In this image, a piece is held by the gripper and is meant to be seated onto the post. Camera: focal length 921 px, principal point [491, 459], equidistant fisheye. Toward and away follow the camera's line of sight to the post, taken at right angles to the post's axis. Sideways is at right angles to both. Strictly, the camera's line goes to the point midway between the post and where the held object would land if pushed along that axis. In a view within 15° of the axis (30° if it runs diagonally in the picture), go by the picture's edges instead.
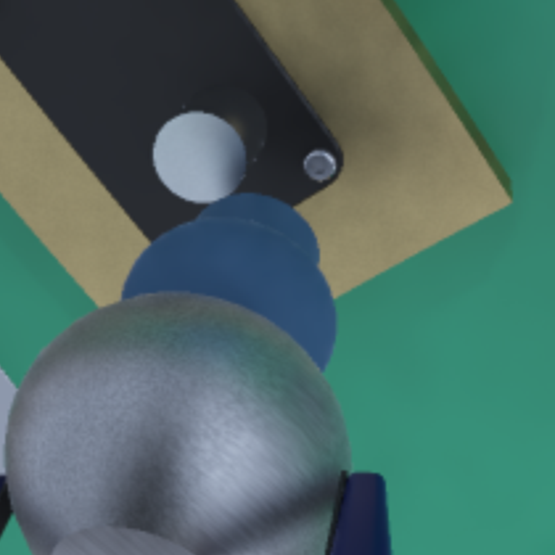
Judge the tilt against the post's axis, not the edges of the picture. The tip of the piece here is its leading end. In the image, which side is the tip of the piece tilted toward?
Left

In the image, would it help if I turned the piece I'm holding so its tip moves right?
Yes

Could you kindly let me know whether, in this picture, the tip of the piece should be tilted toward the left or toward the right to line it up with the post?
The tip should be tilted toward the right.

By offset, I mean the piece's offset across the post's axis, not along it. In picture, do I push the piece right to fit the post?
No

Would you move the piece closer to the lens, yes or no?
Yes

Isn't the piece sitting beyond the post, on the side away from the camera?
Yes

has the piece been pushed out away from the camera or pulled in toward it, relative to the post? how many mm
pushed out away from the camera, 4.2 mm

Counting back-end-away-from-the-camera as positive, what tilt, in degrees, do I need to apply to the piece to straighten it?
-4 degrees
